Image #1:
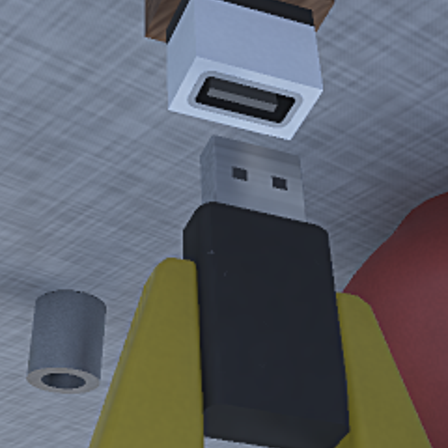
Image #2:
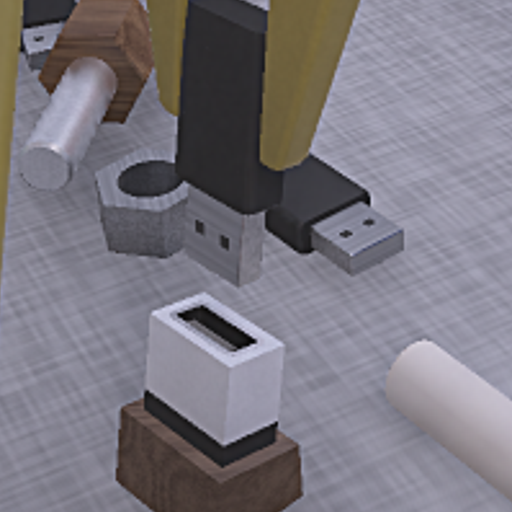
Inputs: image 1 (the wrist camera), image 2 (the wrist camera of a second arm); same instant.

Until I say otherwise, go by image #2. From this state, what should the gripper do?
It's lined up and straight, so slide it straight in.
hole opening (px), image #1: (245, 100)
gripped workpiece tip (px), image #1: (249, 155)
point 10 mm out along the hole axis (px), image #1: (249, 157)
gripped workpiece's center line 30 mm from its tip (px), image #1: (265, 360)
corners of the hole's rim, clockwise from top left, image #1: (207, 75), (297, 98), (280, 123), (192, 101)
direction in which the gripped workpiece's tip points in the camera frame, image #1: [-0.04, -0.76, 0.65]
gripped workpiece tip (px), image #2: (221, 267)
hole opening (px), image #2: (216, 328)
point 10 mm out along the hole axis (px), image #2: (221, 264)
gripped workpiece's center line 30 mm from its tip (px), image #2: (236, 69)
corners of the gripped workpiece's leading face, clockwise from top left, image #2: (182, 254), (206, 246), (261, 280), (237, 289)
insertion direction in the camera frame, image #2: [-0.08, 0.97, 0.23]
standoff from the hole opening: 9.7 mm
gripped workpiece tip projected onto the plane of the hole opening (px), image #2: (216, 328)
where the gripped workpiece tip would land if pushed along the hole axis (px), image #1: (245, 100)
